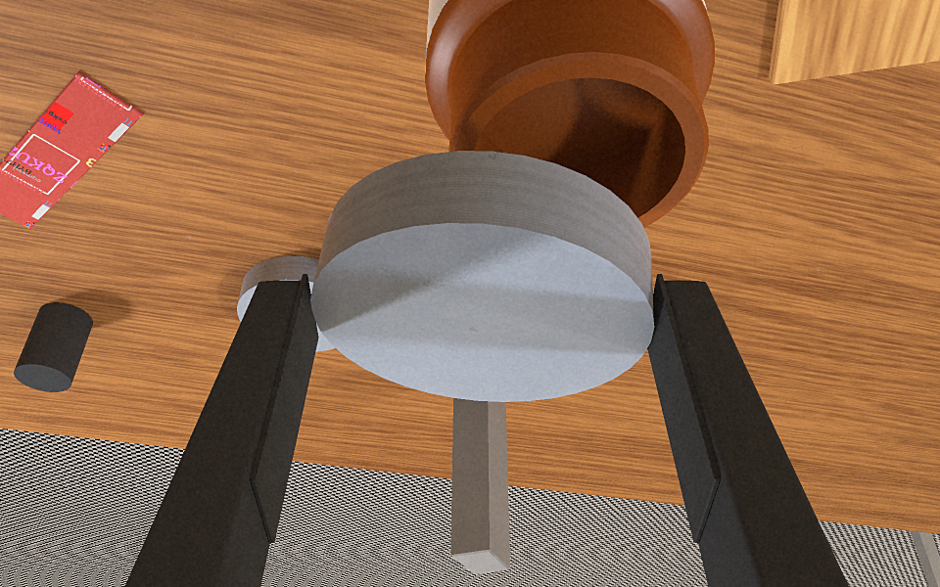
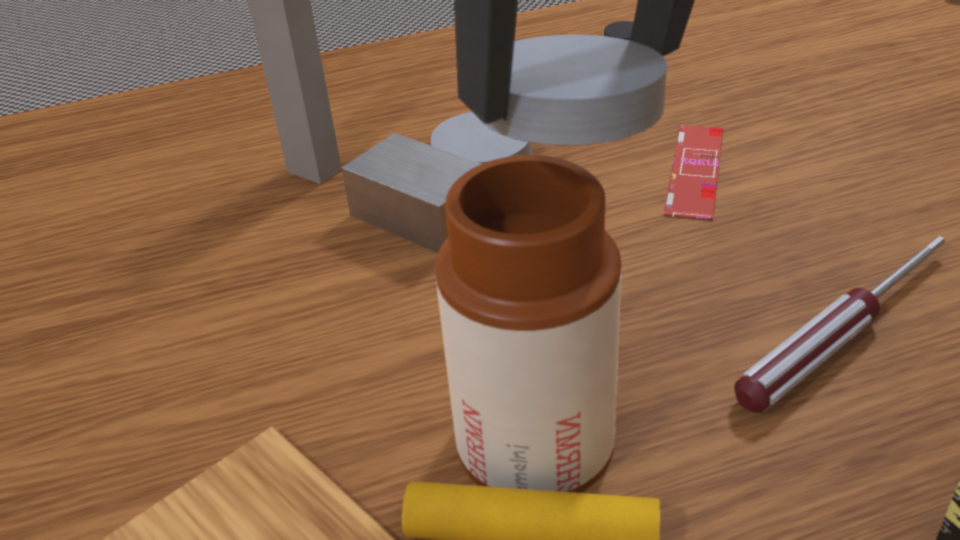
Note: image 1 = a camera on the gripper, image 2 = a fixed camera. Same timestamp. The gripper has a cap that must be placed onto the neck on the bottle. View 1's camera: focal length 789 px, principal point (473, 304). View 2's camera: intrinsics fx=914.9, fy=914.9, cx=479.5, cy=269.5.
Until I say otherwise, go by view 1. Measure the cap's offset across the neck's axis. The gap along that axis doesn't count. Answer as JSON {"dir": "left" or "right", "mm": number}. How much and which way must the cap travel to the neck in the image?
{"dir": "right", "mm": 15}
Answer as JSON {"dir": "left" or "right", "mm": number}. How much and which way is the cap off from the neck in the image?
{"dir": "left", "mm": 15}
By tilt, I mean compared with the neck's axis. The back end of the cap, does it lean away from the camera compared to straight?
Yes
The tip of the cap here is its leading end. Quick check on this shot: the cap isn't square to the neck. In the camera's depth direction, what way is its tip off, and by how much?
Toward the camera, 4°
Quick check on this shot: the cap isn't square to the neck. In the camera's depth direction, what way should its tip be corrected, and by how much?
Away from the camera, 4°
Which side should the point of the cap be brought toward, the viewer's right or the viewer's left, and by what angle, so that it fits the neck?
The viewer's left, 5°
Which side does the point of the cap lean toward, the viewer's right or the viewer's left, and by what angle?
The viewer's right, 5°
